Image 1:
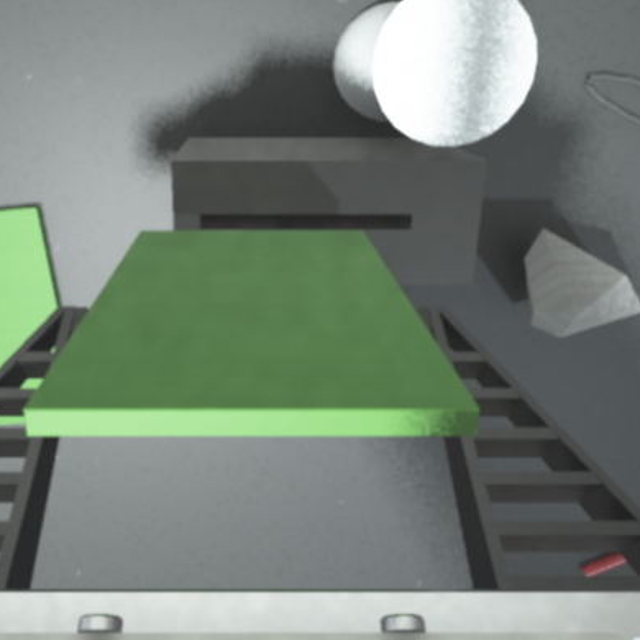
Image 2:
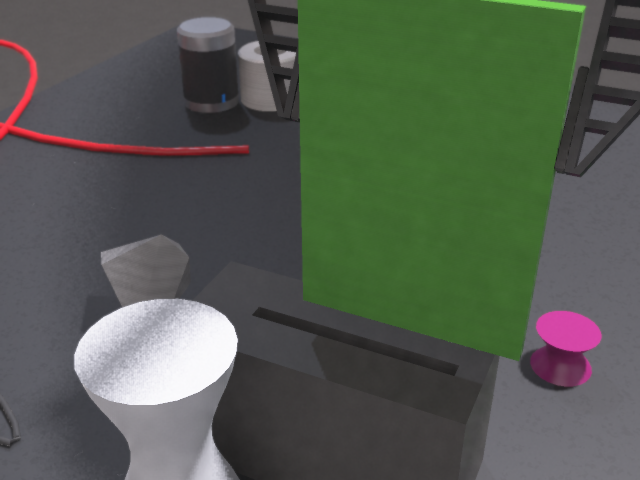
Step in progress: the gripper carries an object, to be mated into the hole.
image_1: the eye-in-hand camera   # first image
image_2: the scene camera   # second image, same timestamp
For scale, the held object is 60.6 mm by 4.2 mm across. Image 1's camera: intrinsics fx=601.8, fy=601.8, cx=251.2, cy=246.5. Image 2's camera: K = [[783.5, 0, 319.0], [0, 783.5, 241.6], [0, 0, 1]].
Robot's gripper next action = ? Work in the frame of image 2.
Shift the object 0.015 m to the left and 0.003 m further from the camera. Then push it straight in.
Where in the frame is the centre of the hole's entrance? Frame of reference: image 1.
(305, 221)
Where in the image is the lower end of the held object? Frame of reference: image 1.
(251, 237)
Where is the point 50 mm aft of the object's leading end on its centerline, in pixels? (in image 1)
(251, 309)
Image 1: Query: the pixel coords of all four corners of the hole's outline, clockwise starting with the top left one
(199, 214), (412, 214), (411, 229), (199, 229)
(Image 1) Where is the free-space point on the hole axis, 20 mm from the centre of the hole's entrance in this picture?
(312, 241)
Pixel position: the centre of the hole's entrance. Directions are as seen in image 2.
(351, 339)
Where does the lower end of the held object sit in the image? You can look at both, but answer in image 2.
(408, 325)
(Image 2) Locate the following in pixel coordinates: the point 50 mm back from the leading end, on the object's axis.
(420, 158)
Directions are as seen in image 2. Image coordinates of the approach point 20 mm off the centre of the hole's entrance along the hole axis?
(352, 281)
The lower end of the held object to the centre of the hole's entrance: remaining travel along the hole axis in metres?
0.009 m
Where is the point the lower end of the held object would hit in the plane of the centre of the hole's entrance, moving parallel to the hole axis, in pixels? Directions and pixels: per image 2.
(406, 350)
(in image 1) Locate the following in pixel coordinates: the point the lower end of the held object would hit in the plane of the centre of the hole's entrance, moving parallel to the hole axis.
(251, 229)
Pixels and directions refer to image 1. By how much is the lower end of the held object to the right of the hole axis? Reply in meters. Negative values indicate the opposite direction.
-0.016
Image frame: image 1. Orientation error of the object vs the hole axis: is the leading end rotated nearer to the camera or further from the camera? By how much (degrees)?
0.0°
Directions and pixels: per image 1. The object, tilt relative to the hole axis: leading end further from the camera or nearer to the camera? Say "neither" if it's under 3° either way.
neither
